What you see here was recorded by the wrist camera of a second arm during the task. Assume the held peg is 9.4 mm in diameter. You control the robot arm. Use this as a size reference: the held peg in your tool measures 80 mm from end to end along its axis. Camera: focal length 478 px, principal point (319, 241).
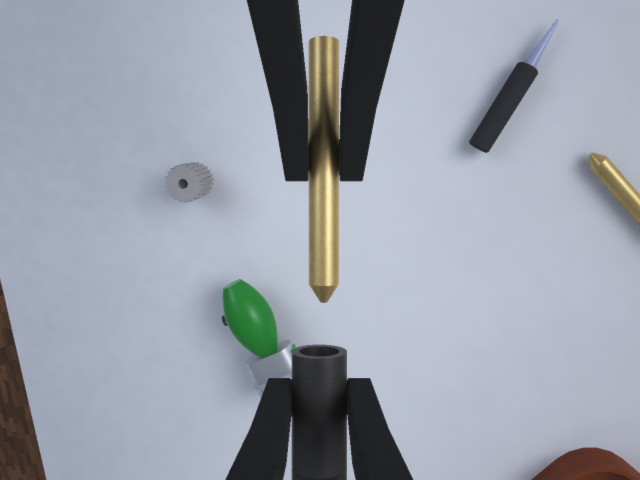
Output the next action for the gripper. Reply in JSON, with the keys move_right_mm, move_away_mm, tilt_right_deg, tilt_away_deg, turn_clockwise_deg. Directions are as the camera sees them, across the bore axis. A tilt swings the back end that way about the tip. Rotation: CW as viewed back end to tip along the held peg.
{"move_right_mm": -1.4, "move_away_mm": -4.5, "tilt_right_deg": 0, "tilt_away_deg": 0, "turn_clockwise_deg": 0}
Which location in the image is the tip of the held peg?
(323, 302)
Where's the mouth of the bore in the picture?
(319, 351)
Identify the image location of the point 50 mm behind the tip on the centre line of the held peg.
(323, 141)
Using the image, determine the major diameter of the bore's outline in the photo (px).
40 px
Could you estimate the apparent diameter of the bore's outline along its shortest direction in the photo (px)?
10 px
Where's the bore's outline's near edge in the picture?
(319, 356)
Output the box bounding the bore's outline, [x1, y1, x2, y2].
[299, 346, 339, 356]
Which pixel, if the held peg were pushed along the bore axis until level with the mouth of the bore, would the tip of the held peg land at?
(323, 347)
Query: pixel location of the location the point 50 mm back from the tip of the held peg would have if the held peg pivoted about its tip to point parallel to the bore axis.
(323, 141)
